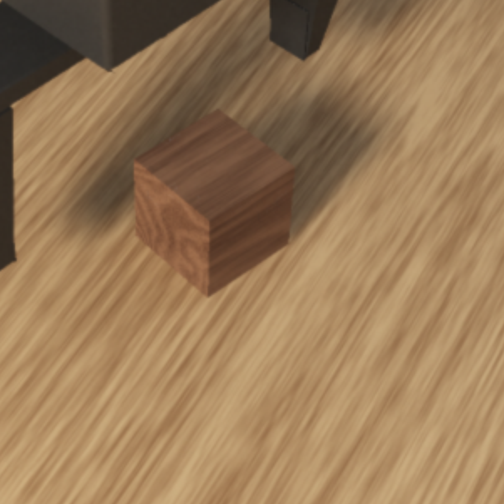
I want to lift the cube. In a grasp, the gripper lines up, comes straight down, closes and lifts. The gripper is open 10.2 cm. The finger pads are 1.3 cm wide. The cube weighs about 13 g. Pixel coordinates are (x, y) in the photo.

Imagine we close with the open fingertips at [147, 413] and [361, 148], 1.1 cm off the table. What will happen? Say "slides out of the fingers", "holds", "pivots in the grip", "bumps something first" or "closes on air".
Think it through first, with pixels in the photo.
Way in: clear.
The fingers overlap it by 1.7 cm from their tips.
They meet a corner or a slope.
That's too steep for friction to hold.
Answer: slides out of the fingers
